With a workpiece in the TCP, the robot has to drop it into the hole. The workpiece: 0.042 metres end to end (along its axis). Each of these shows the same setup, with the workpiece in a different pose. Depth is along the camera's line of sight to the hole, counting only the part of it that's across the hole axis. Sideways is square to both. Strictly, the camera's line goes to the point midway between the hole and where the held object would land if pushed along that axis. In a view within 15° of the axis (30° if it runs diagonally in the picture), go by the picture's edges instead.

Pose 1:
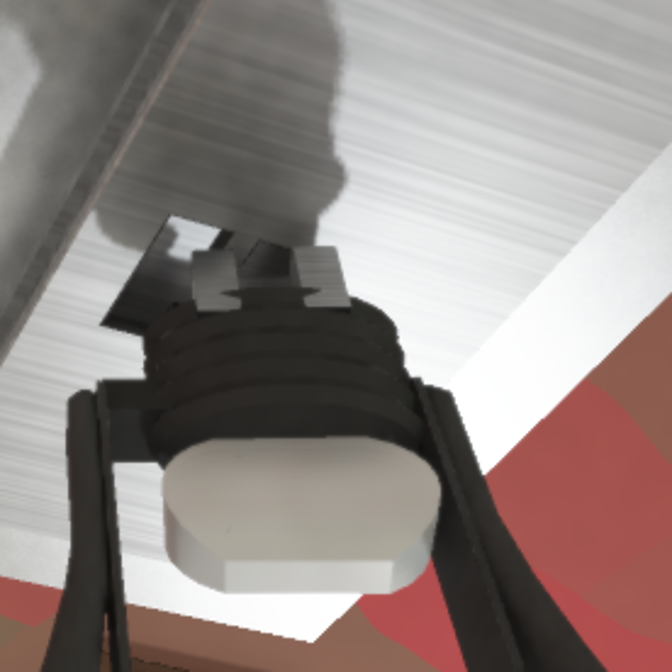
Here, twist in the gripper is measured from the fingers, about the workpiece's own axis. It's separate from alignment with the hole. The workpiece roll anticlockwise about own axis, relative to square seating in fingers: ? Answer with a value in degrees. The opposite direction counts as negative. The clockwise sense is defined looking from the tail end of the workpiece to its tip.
5

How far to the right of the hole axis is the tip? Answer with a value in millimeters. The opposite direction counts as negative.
7

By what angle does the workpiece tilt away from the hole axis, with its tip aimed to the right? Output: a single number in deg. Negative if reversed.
3

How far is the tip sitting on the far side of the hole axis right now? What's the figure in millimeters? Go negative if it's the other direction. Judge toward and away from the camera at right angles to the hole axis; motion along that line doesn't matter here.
0

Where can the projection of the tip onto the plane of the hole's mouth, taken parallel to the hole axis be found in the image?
(257, 282)

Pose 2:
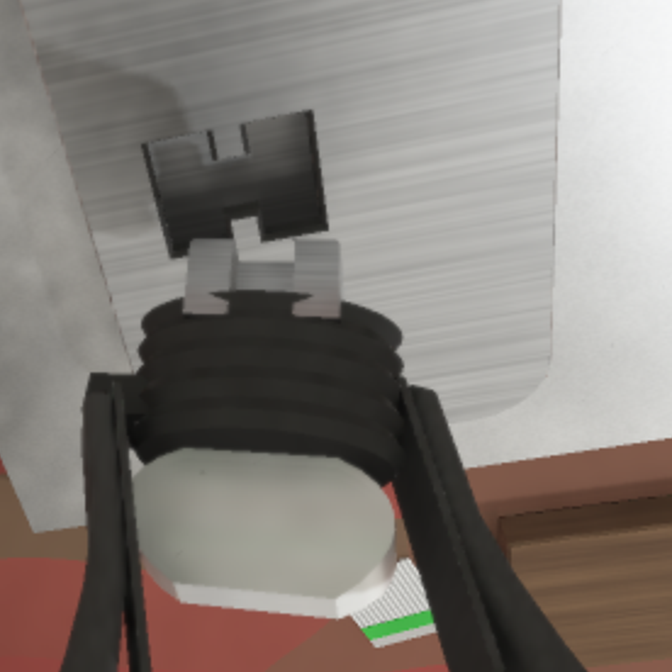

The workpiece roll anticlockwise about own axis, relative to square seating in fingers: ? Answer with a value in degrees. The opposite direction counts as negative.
14

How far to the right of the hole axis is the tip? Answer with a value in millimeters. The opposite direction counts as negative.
1

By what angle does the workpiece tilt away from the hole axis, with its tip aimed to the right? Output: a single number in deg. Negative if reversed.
14

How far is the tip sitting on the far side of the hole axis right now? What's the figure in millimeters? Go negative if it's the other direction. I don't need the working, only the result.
6

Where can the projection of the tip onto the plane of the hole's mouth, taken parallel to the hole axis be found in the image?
(255, 216)

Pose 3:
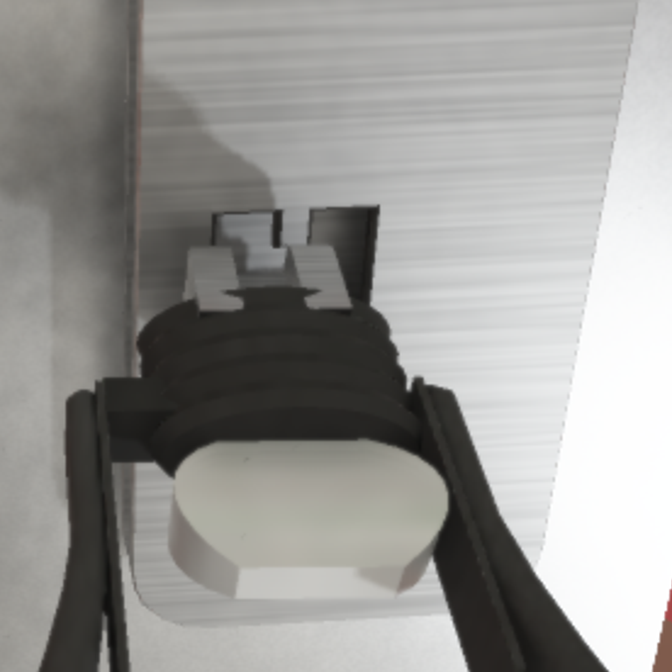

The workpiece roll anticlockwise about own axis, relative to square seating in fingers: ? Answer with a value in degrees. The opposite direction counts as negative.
0

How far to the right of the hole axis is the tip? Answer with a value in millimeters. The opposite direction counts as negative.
-5

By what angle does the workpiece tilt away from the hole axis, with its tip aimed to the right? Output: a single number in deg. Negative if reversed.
10

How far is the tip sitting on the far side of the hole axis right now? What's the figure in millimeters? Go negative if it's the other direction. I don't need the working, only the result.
-3

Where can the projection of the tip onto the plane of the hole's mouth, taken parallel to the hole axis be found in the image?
(246, 281)

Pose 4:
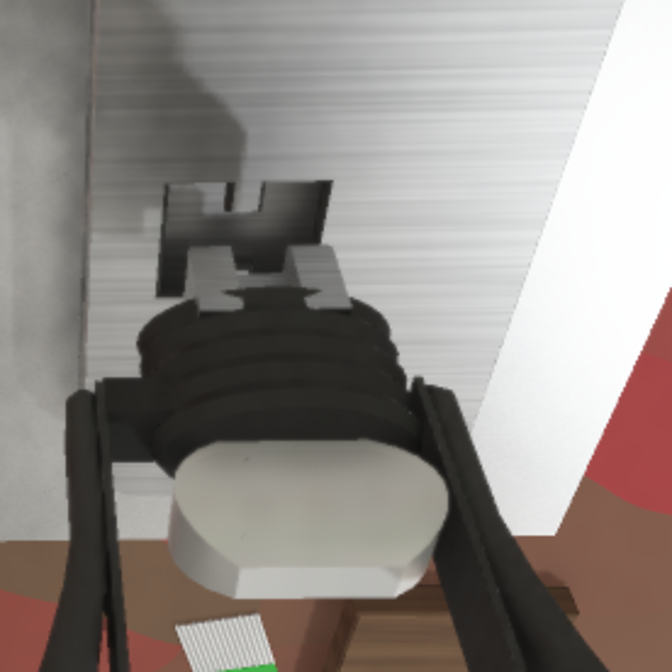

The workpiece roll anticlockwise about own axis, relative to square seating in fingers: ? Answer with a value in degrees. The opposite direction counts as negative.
0

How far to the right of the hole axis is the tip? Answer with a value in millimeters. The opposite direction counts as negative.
0

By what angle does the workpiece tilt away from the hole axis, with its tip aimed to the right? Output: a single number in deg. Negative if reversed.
0

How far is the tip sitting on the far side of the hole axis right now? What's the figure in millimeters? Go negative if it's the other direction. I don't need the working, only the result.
0

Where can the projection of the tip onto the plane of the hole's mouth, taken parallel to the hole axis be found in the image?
(240, 242)

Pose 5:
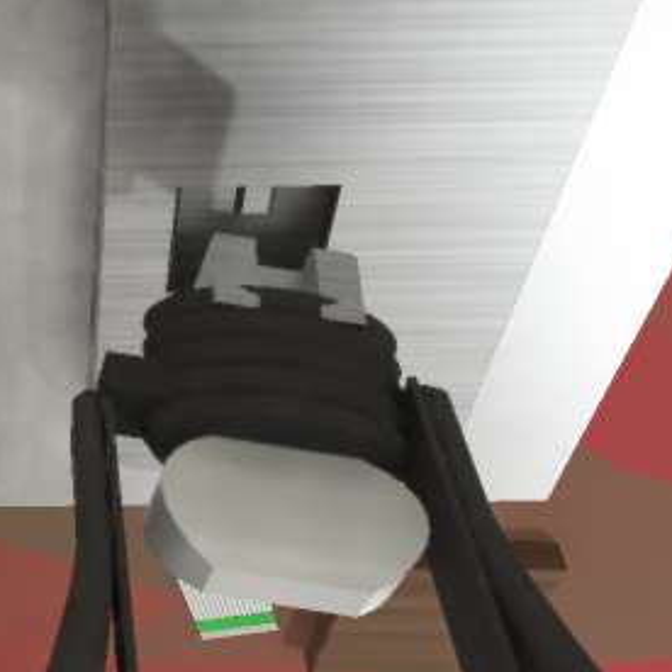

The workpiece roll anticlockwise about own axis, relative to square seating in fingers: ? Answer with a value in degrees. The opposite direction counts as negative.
-8

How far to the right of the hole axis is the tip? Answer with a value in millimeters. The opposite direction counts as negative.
1

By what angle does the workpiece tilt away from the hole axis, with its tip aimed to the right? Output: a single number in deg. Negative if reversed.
7

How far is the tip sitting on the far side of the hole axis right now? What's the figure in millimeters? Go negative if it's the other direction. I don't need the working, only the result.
-5

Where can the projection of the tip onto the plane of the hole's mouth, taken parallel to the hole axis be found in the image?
(250, 216)

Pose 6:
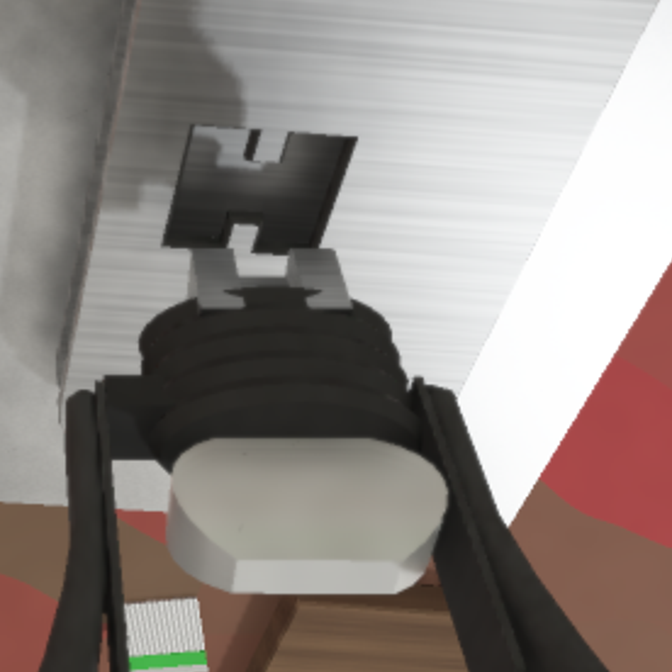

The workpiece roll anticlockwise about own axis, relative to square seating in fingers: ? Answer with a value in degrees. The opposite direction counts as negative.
0

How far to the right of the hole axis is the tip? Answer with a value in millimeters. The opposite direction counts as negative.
-3

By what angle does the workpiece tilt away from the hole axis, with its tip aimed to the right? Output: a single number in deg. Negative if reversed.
0

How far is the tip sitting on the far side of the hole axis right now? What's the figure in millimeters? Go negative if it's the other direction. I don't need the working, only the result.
7

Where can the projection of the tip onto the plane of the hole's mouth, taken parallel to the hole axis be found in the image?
(240, 236)

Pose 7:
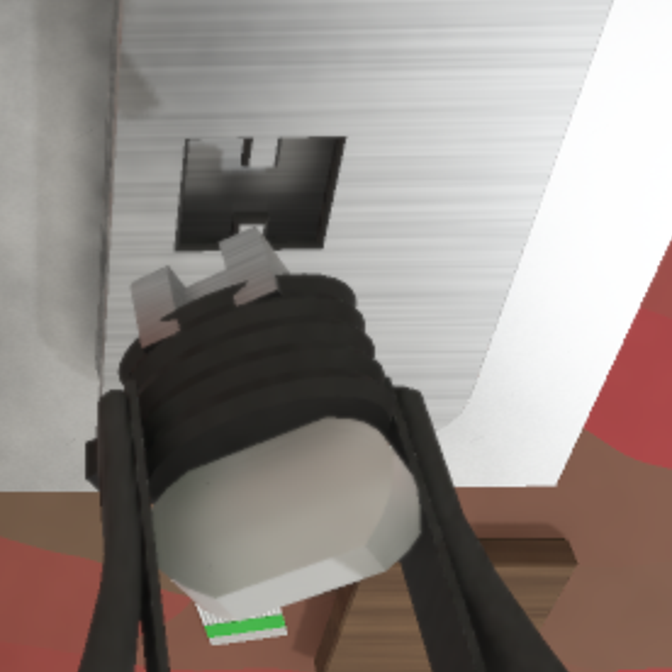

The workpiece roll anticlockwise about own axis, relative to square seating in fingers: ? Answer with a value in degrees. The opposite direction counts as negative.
31

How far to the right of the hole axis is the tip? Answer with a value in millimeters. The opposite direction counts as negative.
-7

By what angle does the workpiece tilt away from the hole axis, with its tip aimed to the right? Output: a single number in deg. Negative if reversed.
-3

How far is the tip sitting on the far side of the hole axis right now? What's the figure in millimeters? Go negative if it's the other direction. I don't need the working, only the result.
-2

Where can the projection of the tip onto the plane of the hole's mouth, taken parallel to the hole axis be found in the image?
(202, 195)

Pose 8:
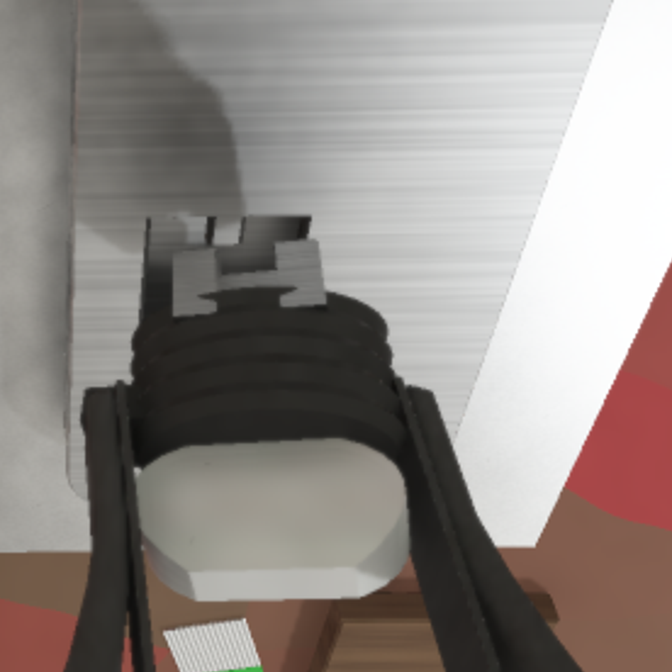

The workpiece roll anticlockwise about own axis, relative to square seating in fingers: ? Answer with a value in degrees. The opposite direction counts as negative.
13

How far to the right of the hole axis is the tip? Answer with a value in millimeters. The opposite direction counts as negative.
4

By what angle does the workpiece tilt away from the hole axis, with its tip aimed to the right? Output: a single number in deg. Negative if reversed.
6

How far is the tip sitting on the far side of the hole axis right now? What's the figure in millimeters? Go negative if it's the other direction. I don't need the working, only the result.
-5

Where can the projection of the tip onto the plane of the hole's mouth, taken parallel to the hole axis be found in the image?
(242, 243)
